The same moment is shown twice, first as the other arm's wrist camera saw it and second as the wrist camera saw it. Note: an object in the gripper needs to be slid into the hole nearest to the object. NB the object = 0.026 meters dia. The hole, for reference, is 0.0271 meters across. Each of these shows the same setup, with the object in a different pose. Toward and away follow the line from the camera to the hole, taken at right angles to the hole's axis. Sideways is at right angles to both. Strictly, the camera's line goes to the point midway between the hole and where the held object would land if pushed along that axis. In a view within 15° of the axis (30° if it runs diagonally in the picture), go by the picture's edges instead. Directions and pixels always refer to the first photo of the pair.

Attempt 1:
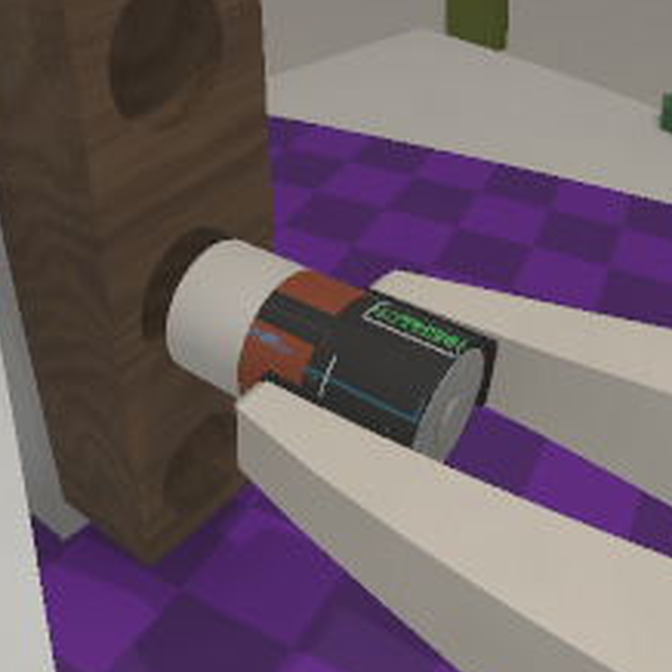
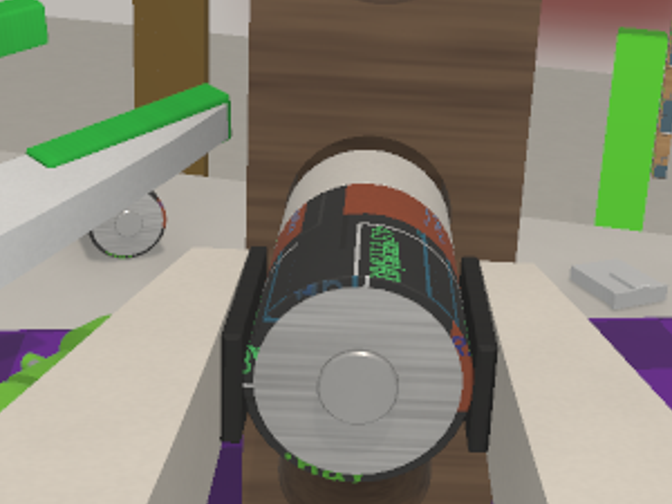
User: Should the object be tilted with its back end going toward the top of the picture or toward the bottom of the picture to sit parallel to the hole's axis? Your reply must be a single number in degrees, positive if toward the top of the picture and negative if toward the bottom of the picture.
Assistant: 0
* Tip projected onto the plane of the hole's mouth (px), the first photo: (191, 293)

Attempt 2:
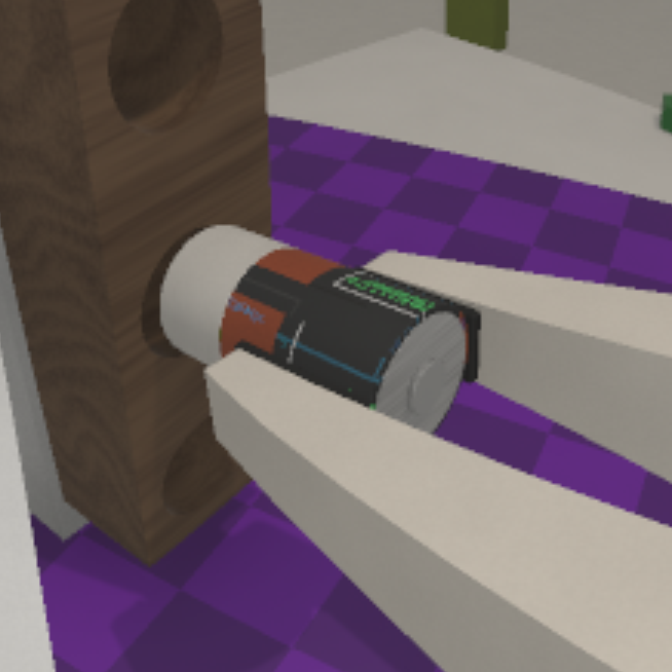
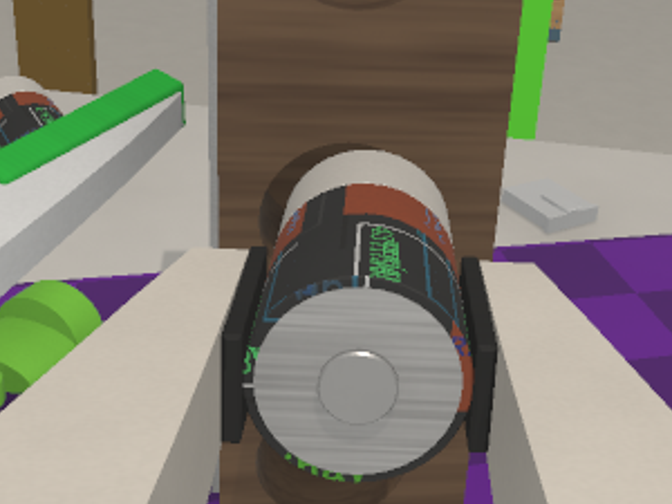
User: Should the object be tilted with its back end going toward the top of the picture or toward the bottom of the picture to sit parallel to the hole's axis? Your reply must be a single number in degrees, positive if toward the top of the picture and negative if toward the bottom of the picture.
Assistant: 0
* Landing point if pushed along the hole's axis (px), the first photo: (203, 285)
